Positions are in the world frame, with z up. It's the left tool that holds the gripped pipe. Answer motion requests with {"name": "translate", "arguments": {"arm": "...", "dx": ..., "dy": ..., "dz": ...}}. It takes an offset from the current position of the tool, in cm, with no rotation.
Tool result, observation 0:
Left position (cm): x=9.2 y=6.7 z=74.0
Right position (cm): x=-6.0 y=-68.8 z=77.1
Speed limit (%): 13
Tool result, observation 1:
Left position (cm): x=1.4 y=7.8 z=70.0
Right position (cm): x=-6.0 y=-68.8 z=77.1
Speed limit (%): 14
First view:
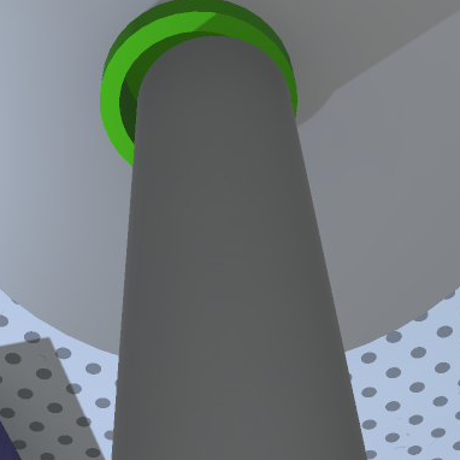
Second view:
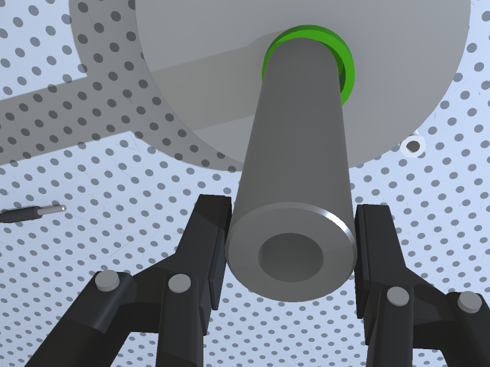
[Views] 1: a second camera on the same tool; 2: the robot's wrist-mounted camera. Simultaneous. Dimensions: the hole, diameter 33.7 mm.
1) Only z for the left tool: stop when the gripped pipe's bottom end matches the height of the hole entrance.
{"name": "translate", "arguments": {"arm": "left", "dx": 0.0, "dy": 0.0, "dz": 0.0}}
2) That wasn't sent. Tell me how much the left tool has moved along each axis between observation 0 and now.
x=-7.8 y=1.1 z=-4.0
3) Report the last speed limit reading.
14%
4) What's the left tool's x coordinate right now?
1.4
